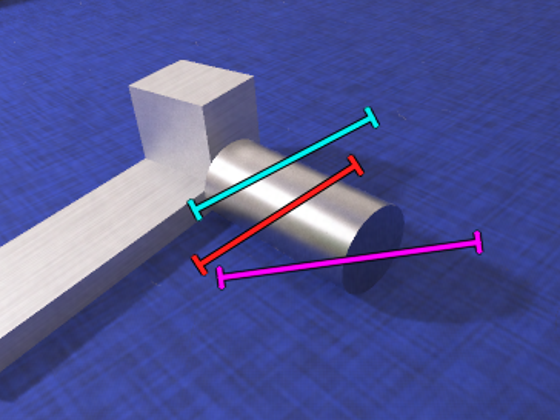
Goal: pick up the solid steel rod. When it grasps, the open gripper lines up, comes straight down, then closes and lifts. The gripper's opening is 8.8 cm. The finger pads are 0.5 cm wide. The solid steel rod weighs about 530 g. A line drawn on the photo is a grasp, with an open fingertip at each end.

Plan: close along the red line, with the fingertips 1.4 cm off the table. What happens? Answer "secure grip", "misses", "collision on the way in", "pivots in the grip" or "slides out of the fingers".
secure grip
